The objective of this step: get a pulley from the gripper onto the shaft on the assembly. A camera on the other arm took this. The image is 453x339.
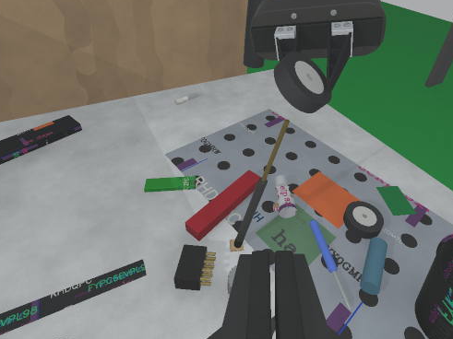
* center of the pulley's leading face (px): [296, 87]
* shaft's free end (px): [287, 120]
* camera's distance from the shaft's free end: 21.6 cm
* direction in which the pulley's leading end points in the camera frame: [-0.61, 0.48, 0.63]
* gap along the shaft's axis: 26.6 mm
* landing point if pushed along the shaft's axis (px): [284, 118]

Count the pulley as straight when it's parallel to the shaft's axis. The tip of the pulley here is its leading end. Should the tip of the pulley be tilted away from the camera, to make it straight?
No

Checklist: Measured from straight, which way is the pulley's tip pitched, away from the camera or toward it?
The tip is pitched 10° away from the camera.

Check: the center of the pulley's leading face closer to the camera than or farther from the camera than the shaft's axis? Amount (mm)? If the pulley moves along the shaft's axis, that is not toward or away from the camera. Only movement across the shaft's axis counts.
1.6 mm farther
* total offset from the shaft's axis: 2.9 mm
